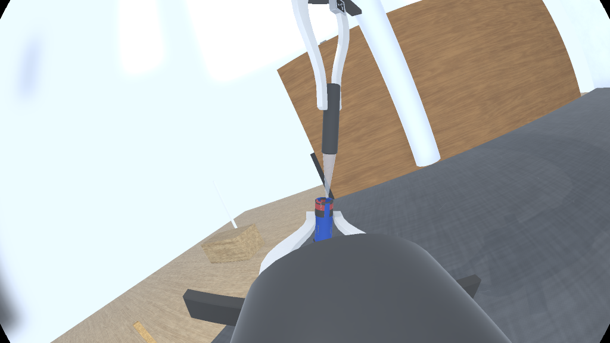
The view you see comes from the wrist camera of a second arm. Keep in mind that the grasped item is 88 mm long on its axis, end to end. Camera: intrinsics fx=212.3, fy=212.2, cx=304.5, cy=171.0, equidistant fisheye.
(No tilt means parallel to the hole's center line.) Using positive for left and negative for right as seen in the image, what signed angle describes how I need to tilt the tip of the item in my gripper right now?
-2°
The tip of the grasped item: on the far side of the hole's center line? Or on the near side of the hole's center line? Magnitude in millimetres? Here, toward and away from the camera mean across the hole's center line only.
Can't tell exactly from this view: probably between 3 mm to the near side and 7 mm to the far side. A closer look or another angle would help.
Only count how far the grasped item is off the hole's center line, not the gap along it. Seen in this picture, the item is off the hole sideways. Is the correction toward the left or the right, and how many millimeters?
Toward the left, 2 mm
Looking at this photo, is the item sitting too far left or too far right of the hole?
It's sitting too far right.
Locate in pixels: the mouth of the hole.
(324, 199)
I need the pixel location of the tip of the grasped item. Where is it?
(326, 197)
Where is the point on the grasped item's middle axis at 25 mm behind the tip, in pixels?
(328, 167)
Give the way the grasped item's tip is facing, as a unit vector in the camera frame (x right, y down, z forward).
[-0.03, 0.97, 0.22]
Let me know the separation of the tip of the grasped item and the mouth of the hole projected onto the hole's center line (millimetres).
1
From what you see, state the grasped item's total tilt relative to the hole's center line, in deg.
2
